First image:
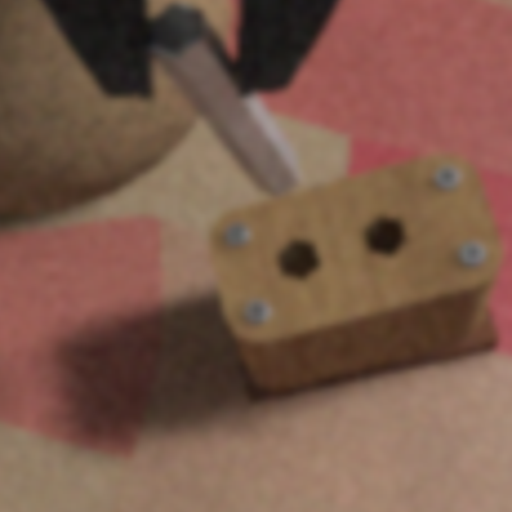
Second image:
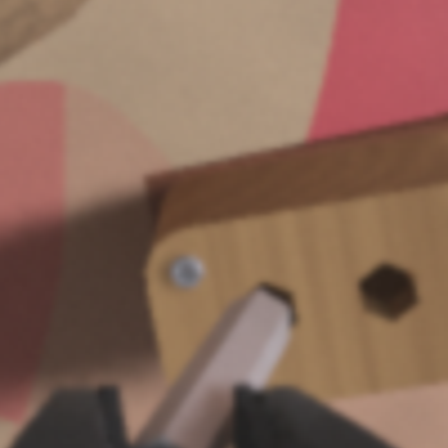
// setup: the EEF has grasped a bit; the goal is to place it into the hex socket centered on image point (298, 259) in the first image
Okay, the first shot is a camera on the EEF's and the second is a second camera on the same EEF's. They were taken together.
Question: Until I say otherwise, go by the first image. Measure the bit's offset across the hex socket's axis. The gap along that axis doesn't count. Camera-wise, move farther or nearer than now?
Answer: Nearer
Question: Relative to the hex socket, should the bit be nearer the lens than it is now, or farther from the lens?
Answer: Nearer
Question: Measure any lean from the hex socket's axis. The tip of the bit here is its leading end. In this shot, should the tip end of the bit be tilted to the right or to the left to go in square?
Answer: It should be tilted to the left.
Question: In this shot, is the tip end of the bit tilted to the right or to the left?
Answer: It's tilted to the right.
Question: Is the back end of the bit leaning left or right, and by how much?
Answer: Left, 10.8°
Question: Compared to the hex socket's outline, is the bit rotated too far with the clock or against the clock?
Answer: with
